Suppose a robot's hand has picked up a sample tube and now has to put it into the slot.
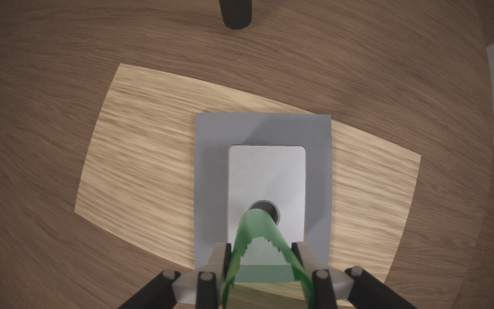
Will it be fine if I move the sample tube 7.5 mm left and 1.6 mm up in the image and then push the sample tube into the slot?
Not yet. That move goes the wrong way. Shift the sample tube 7.5 mm right and 1.6 mm up in the image. Then guide it straight in.
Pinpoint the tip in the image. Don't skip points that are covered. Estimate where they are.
[256, 225]
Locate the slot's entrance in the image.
[263, 216]
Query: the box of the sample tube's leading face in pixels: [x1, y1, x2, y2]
[240, 210, 271, 240]
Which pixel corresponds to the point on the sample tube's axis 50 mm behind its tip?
[258, 241]
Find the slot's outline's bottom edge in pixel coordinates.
[263, 231]
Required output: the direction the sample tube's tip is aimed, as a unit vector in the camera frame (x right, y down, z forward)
[0.01, 0.11, 0.99]
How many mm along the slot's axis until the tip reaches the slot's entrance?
Hard to tell from nearly end-on: about 21 to 45 mm. A look from the side would help.
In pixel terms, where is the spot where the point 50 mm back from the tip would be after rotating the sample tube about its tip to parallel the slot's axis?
[257, 242]
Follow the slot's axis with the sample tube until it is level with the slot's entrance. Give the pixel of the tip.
[255, 218]
